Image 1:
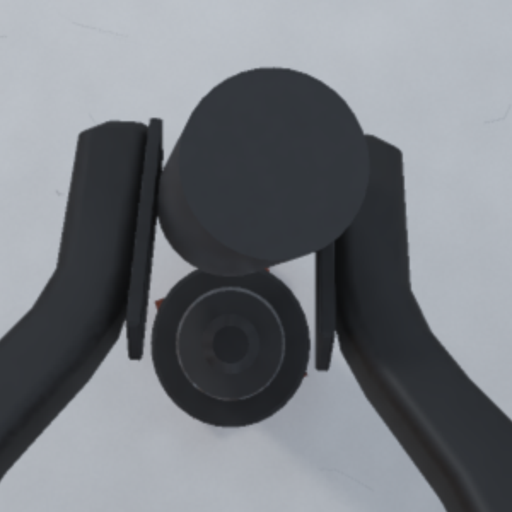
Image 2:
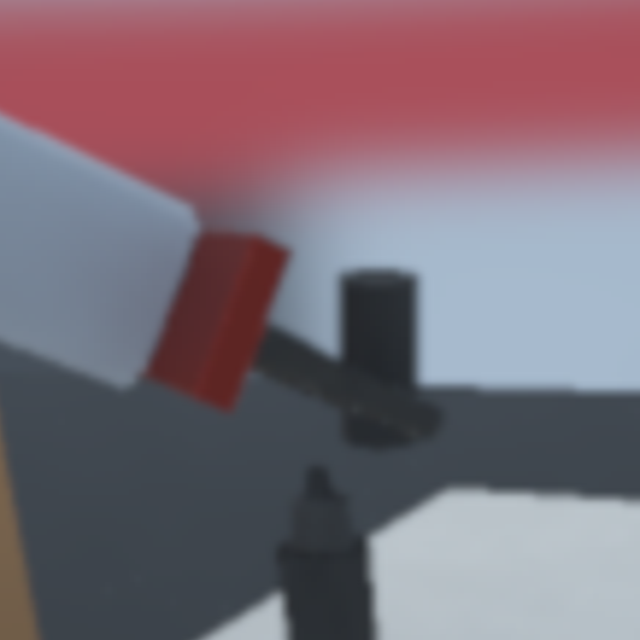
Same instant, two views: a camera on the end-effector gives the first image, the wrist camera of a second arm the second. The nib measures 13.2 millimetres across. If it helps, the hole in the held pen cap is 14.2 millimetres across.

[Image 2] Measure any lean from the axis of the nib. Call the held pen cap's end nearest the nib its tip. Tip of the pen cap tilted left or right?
Left
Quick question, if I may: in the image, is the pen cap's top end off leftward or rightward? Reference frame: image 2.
It is off 2.9° rightward.
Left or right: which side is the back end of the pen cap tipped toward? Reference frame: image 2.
Right
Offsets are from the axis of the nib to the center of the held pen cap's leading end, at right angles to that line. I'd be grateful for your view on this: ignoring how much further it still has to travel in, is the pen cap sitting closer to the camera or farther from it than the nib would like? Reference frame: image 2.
farther
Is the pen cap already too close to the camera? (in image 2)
No
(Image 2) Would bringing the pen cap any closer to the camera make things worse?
No
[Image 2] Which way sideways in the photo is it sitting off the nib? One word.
right
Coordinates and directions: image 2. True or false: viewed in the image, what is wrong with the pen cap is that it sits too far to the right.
True
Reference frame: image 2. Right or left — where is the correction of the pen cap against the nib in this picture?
Left
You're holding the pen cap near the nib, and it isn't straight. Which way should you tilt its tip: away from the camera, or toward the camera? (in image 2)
toward
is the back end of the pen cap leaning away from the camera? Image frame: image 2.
no
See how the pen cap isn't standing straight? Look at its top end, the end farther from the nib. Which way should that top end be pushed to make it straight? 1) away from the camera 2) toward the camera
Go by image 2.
1
